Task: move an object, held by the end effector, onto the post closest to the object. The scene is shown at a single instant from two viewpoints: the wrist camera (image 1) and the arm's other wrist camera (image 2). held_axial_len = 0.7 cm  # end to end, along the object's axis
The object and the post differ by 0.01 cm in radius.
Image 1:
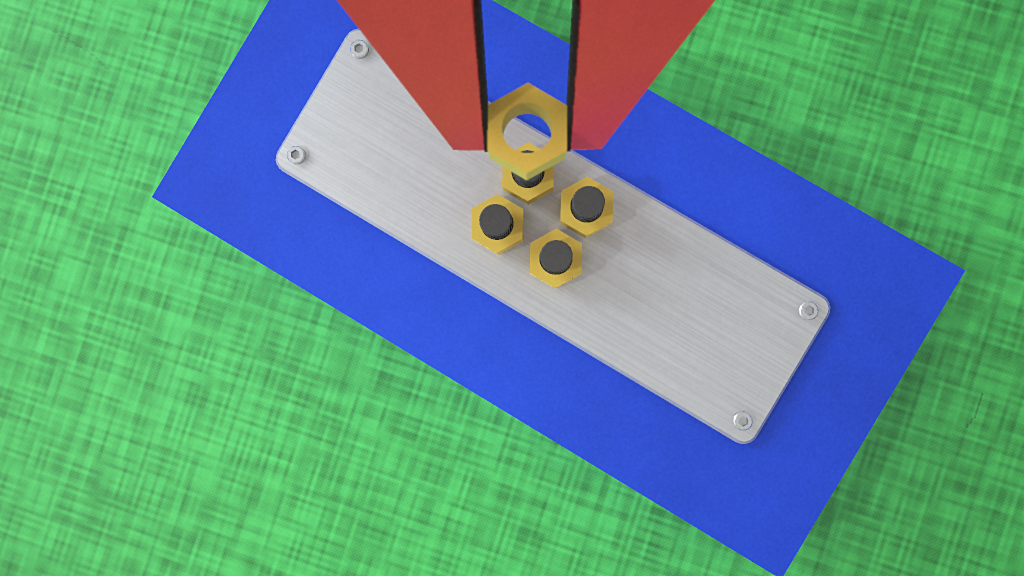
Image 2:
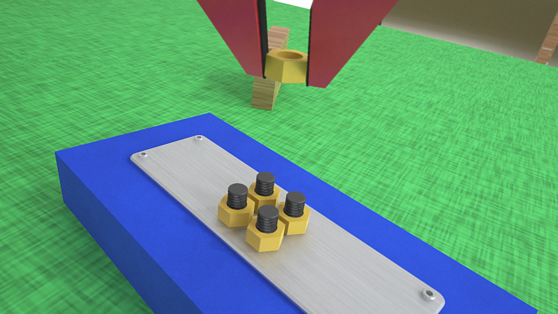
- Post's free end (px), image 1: (527, 165)
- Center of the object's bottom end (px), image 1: (527, 137)
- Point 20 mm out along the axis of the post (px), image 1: (524, 147)
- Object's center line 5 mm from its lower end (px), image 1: (527, 130)
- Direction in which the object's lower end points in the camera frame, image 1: [0.02, 0.03, 1.00]
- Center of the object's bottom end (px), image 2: (287, 76)
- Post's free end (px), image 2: (268, 210)
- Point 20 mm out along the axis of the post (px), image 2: (275, 164)
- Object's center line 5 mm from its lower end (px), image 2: (289, 60)
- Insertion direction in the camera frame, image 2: [-0.13, 0.86, 0.50]
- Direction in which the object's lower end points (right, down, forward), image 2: [-0.10, 0.86, 0.49]
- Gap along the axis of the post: 49.1 mm
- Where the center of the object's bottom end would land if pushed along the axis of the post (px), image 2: (268, 202)
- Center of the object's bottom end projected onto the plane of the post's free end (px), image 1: (532, 186)
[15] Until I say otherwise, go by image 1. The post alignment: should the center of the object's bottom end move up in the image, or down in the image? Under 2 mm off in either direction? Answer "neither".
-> Up
